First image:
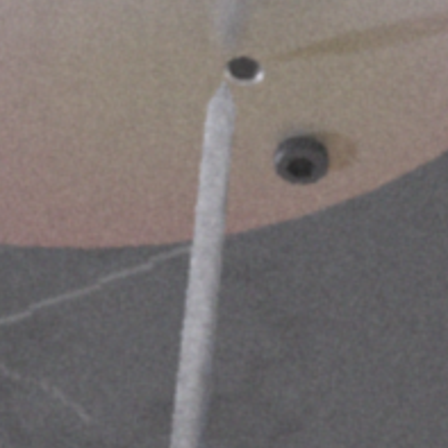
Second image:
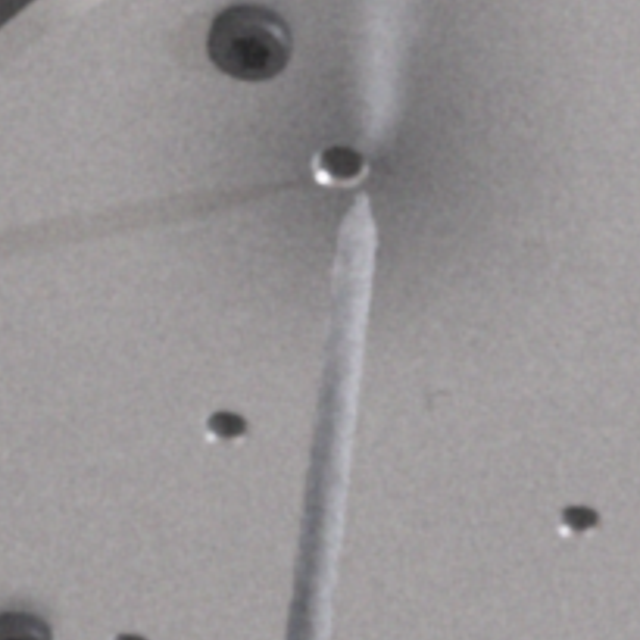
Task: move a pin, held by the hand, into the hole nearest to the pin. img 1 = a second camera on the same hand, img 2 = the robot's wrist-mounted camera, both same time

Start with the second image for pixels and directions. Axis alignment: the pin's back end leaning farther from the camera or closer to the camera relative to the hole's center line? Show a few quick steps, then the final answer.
Tip at (362, 192)
20 mm back along its center line: (328, 468)
If it were straight, that would be at (333, 451)
The difference has a component of 18.1 px farther from the camera
At about 12.88 px/mm, that's 18.1 / 12.88 = 1.4 mm
Its back end leans asin(1.4 / 20) = 4° that way, so its tip points closer to the camera
Final answer: Farther
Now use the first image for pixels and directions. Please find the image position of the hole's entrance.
(243, 71)
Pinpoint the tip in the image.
(224, 82)
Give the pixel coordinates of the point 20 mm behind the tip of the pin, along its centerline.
(207, 251)
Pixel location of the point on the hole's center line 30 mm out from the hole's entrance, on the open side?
(213, 353)
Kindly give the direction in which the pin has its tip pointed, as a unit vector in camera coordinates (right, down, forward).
[-0.02, -0.61, 0.79]
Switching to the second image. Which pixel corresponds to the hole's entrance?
(340, 166)
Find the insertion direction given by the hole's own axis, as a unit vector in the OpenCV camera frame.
[0.01, -0.69, 0.73]
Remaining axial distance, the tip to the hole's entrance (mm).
1.8 mm
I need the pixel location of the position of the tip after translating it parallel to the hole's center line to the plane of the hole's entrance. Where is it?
(364, 171)
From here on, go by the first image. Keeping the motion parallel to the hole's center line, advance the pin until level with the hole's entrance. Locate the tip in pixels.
(226, 68)
